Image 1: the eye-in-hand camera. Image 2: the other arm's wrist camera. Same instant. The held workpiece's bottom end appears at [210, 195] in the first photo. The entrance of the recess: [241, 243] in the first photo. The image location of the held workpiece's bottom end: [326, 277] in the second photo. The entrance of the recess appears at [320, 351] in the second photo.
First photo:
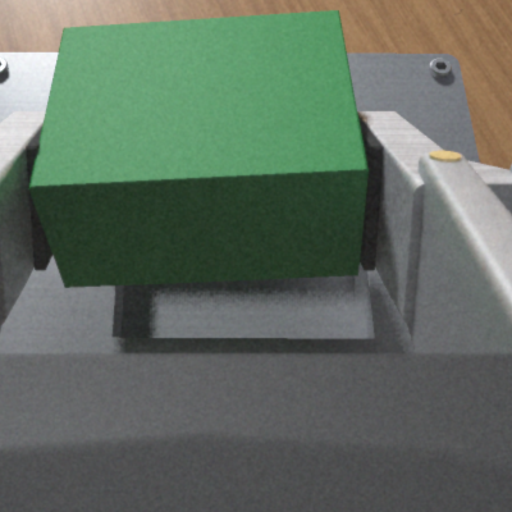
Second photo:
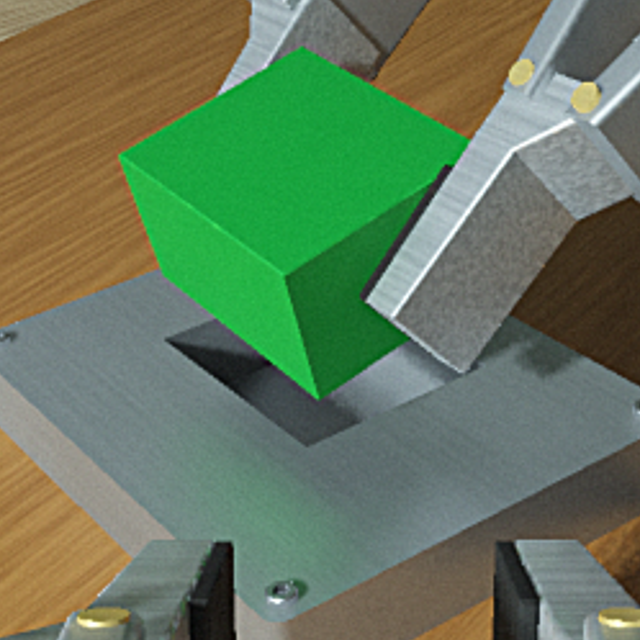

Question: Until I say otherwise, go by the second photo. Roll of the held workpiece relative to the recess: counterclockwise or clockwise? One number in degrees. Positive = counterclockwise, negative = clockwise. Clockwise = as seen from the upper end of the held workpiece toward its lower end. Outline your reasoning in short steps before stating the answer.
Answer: Across its lower end, its midline runs from [237, 335] to [412, 222]
Matched to the recess, that would run from [236, 335] to [412, 222]
So it's rolled about 0°
So: 0
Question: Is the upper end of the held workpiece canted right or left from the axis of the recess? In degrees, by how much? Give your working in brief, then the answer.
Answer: Lower end at [326, 277]
20 mm back along its center line: [303, 190]
If it were straight, that would be at [316, 178]
The difference has a component of 13.9 px left
At about 5.38 px/mm, that's 13.9 / 5.38 = 2.6 mm
Its upper end leans asin(2.6 / 20) = 7° that way, so its lower end points right
So: Left, 7°
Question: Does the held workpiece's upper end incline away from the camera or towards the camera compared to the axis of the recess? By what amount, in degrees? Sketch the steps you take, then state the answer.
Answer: If it were straight, the held workpiece would be seen about 63° from end-on
It's seen about 53° from end-on
Its upper end leans 63 - 53 = 10° towards the camera, so its lower end points away from the camera
So: Towards, 10°
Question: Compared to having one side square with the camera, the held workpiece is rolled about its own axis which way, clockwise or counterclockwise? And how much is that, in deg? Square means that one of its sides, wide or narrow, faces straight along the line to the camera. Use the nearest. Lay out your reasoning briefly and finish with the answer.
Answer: Across its lower end, its midline runs from [237, 335] to [412, 222]
Square to the camera, that would run from [219, 306] to [434, 248]
So it's rolled about 27° counterclockwise
So: Counterclockwise, 27°
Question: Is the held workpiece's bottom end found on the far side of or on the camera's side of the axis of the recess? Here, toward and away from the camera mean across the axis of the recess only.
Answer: Camera's side
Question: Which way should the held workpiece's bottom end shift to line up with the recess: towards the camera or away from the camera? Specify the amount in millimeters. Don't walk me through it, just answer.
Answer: Away, 6.6 mm
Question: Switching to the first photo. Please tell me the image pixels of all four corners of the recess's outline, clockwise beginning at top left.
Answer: [123, 160], [355, 161], [374, 338], [112, 337]
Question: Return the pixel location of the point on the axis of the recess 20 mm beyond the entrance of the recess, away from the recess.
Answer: [245, 200]
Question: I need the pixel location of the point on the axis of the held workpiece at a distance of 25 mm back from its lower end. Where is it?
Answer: [199, 105]
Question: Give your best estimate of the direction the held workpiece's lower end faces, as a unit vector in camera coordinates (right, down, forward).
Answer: [0.08, 0.68, 0.73]
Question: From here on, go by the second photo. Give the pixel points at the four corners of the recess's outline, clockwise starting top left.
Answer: [163, 339], [331, 272], [486, 364], [306, 447]
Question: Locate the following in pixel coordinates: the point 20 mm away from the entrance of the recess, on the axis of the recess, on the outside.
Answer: [310, 263]
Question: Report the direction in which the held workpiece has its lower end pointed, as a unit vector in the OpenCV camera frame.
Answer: [0.19, 0.58, 0.79]
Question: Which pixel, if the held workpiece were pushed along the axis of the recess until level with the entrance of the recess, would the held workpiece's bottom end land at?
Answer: [335, 366]
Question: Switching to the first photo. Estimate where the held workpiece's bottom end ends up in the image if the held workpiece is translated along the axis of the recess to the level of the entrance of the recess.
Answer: [209, 239]
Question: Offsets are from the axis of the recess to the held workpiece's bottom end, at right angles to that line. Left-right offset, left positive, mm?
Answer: 7.2 mm
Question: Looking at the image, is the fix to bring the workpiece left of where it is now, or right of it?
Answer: The fix is to bring it right.
